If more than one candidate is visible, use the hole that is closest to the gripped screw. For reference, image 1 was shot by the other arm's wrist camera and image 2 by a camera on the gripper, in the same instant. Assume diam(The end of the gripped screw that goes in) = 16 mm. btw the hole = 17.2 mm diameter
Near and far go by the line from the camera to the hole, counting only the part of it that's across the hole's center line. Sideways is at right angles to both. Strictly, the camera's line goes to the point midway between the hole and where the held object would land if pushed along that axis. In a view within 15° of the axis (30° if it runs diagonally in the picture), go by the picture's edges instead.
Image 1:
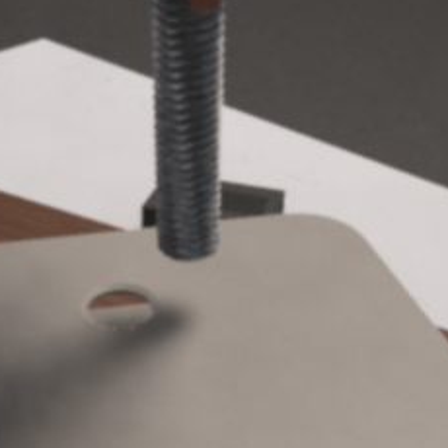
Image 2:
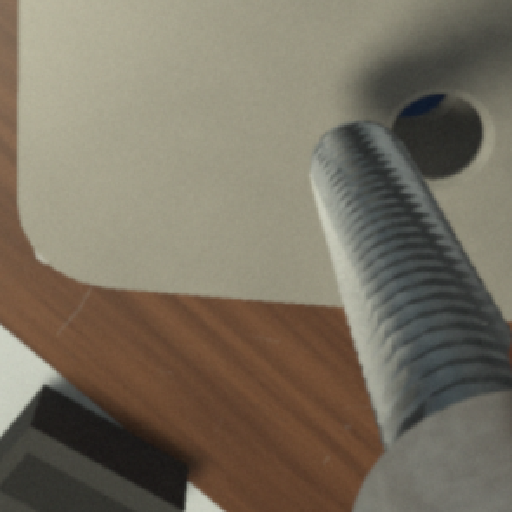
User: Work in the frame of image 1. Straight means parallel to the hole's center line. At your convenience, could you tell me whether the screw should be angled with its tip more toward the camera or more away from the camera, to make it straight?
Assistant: Toward

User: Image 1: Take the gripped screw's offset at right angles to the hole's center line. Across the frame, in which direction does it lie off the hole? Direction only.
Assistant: right

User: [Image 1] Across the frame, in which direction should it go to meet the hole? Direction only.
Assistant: left

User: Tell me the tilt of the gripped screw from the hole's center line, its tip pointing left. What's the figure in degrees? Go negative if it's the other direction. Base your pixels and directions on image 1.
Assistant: -1

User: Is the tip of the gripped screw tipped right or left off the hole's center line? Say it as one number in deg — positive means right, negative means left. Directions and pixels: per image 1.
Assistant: 1

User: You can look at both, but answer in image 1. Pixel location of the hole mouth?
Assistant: (119, 305)

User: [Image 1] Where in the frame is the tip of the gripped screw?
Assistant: (187, 244)

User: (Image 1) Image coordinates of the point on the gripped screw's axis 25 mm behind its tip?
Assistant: (187, 160)

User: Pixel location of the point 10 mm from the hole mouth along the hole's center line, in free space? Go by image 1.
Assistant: (119, 273)

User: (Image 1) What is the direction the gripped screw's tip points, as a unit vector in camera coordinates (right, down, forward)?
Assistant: [0.06, 0.84, 0.54]

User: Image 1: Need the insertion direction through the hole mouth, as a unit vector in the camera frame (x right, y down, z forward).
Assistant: [0.03, 0.89, 0.46]

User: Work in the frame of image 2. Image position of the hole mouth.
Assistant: (438, 140)

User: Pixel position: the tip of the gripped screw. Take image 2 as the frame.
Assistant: (357, 164)

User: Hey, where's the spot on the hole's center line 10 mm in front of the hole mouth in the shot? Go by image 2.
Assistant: (450, 165)

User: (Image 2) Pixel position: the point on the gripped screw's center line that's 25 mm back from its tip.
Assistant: (389, 239)

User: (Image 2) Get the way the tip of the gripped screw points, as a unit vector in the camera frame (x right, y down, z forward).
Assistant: [-0.05, -0.26, 0.97]

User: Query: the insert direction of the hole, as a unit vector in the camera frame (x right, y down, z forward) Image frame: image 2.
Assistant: [-0.01, -0.33, 0.94]

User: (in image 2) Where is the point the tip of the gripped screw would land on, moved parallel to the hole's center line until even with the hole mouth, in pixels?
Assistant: (346, 118)

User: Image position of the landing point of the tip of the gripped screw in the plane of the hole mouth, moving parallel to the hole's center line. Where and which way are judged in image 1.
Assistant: (186, 303)
